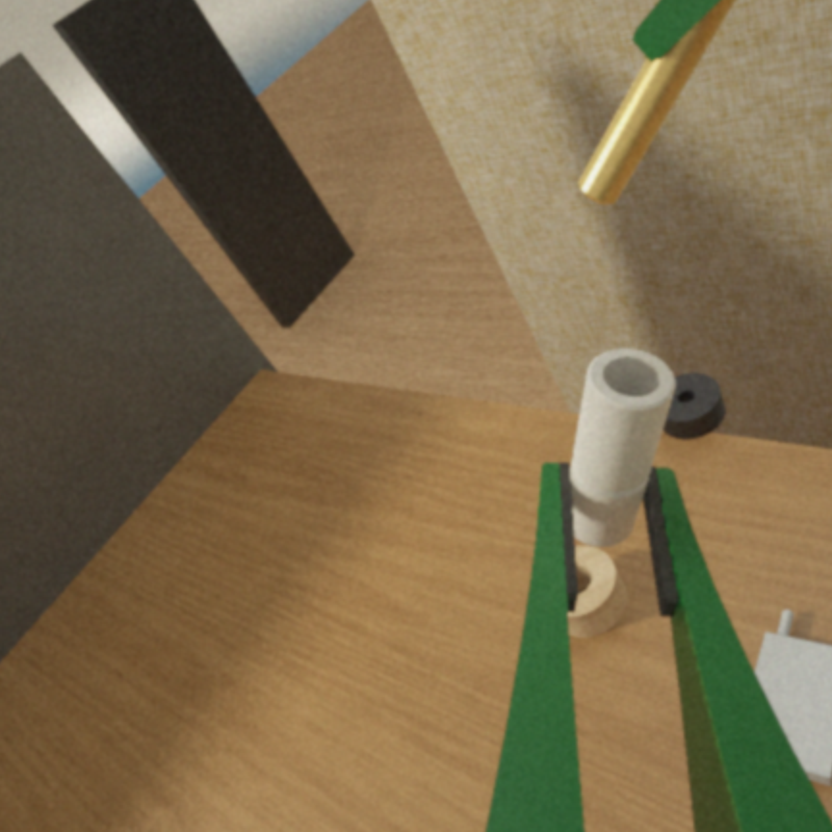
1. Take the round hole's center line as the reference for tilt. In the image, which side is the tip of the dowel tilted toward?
Left
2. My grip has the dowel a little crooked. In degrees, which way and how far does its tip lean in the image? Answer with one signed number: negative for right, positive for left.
21°
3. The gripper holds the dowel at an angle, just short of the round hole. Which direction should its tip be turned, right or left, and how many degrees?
Right, 21 degrees
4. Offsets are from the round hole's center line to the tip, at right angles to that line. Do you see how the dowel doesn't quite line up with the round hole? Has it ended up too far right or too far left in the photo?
It's ended up too far left.
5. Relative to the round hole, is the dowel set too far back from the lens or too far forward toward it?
Too far back from the lens, 22 mm.
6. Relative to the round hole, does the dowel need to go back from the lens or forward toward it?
Forward toward the lens, 22 mm.
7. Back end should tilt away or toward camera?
toward
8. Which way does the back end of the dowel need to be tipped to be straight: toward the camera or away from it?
The back end needs to be tipped toward the camera.
